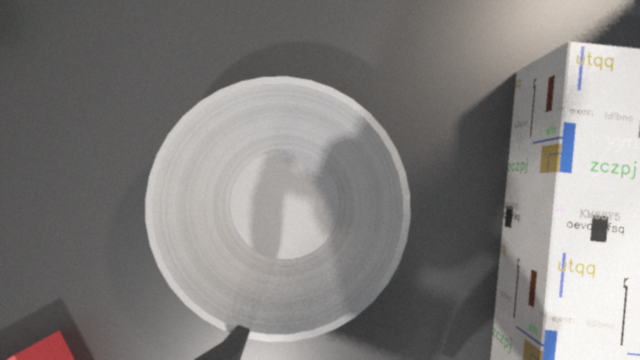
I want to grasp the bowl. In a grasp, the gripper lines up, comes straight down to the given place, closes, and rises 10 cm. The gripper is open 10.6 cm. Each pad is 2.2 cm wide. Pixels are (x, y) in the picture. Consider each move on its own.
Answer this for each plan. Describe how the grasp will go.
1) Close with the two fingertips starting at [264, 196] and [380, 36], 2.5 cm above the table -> It swings in the fingers, since they grip too far from its center of mass.
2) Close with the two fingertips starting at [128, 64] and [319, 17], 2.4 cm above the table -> The fingers miss it, and close on air.
